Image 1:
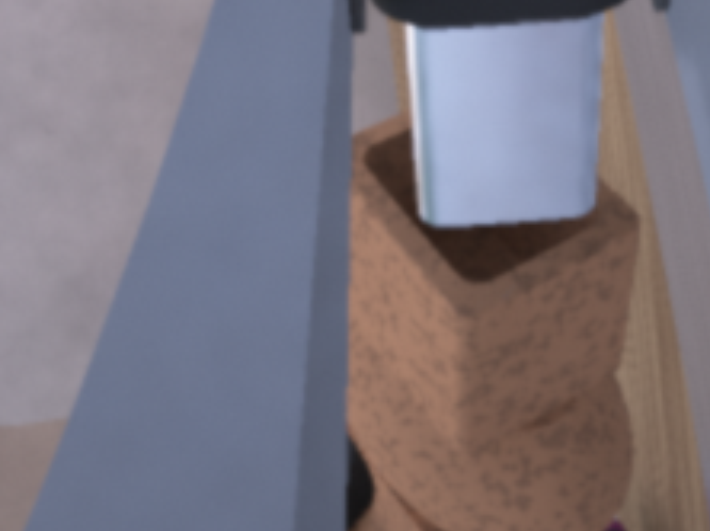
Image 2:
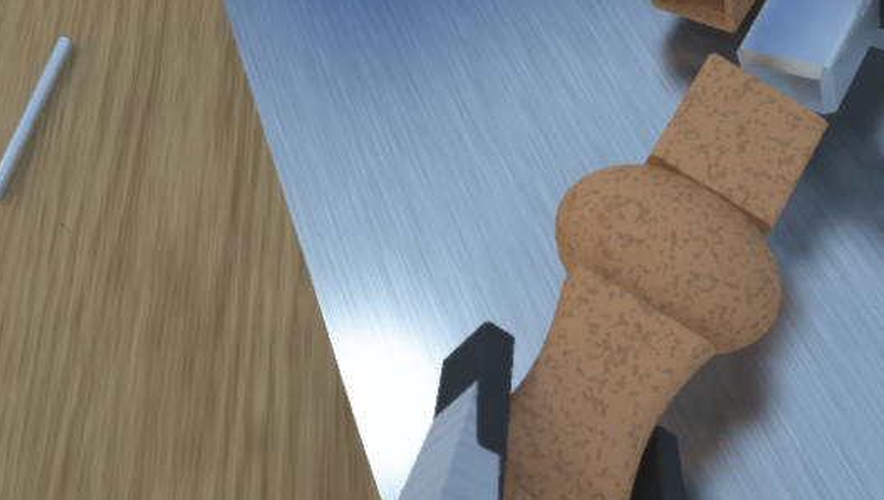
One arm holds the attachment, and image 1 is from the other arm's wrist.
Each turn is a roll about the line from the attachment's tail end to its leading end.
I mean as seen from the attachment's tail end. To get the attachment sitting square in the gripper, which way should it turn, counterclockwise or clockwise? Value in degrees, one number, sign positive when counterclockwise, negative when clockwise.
-25
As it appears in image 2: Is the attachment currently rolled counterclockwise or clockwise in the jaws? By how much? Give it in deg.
25 degrees counterclockwise
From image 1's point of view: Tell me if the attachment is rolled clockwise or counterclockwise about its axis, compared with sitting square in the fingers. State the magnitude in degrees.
25 degrees clockwise
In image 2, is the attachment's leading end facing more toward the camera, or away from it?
Away
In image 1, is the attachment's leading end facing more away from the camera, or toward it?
Toward
